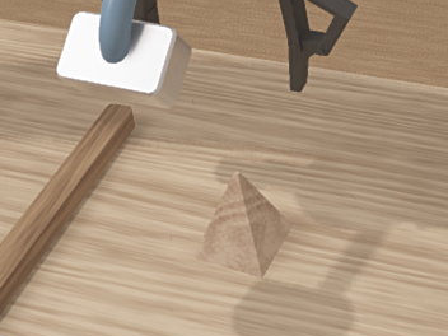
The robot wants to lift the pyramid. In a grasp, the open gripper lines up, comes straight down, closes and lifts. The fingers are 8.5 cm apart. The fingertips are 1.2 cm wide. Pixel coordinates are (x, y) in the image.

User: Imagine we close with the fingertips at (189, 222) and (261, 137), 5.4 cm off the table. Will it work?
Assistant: Yes.
